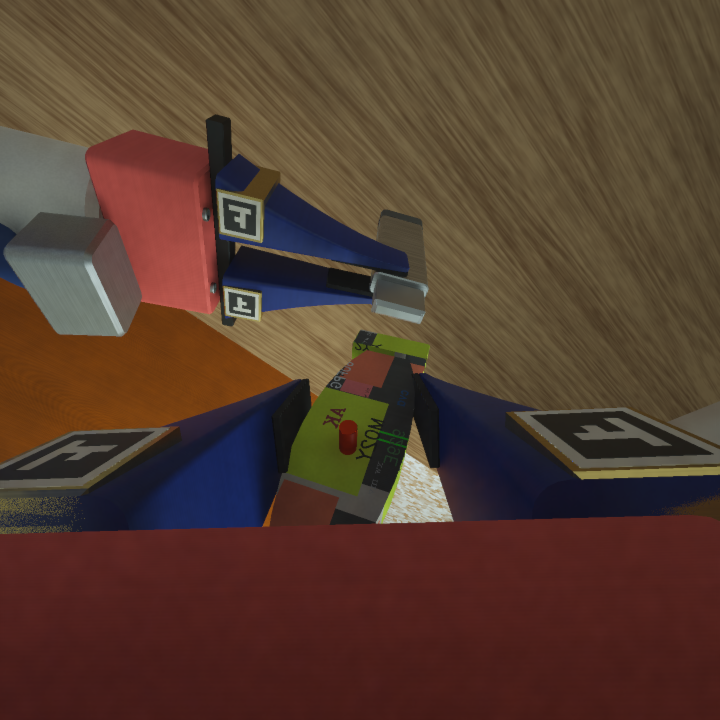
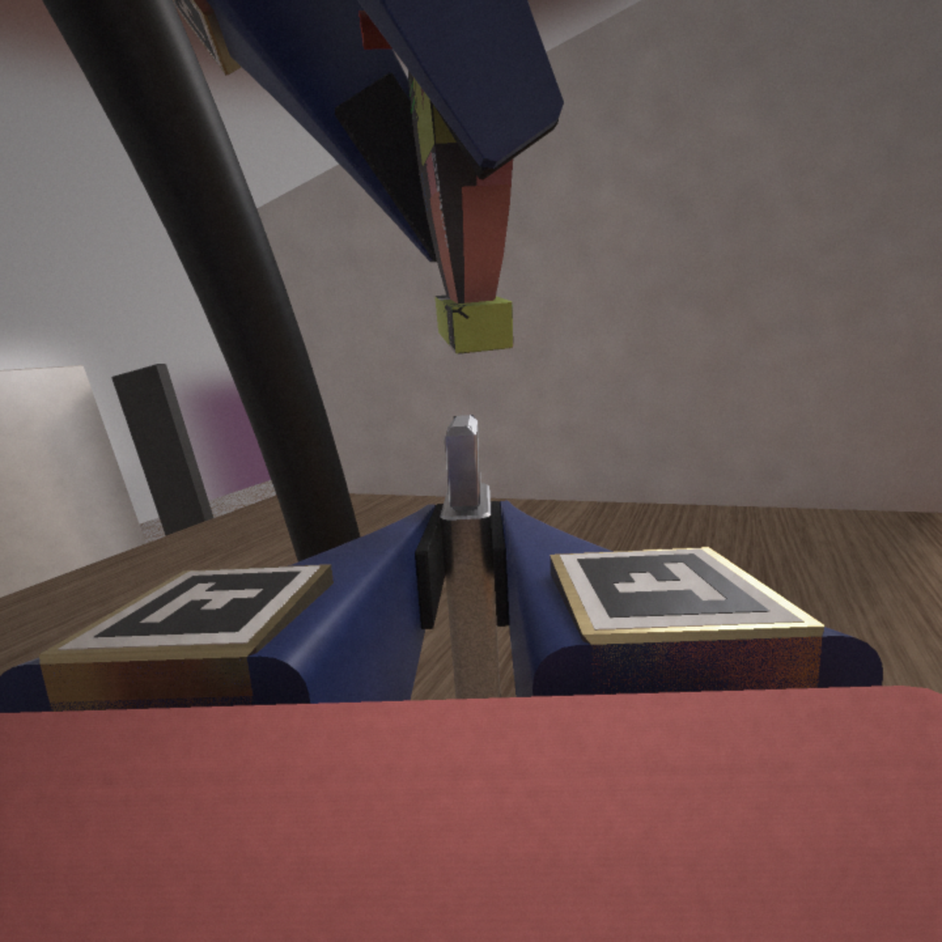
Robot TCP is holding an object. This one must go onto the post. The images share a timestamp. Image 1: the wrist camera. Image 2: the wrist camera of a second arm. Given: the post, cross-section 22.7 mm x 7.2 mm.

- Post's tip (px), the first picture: x=397, y=314
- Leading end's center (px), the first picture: x=392, y=348
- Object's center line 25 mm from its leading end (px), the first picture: x=375, y=392
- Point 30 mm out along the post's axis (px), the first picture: x=396, y=362
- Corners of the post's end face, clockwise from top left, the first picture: x=376, y=303, x=423, y=315, x=418, y=324, x=372, y=313
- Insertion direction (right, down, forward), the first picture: [0.10, -0.69, 0.72]
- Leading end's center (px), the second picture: x=471, y=339
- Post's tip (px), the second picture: x=461, y=420
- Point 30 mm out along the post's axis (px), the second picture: x=452, y=289
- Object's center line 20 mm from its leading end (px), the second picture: x=465, y=242
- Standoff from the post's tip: 18.7 mm
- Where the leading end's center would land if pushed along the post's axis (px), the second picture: x=476, y=420
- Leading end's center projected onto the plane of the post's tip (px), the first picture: x=393, y=320
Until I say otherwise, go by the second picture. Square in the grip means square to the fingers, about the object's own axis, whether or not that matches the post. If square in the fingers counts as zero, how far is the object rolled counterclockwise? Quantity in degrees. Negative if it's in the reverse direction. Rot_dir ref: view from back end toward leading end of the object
-6
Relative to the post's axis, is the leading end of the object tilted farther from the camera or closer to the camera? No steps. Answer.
Farther
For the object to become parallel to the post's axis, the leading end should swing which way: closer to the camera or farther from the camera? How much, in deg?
13 deg closer
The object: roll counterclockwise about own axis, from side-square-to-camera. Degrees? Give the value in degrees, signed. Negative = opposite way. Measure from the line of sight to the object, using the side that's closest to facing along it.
+11
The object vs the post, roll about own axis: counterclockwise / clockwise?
Counterclockwise
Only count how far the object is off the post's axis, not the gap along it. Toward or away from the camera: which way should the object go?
Away from the camera
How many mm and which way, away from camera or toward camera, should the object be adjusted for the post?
0.8 mm away from the camera.
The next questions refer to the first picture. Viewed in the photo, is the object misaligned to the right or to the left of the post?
Left
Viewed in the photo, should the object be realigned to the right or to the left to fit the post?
Right
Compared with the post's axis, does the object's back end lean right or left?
Left
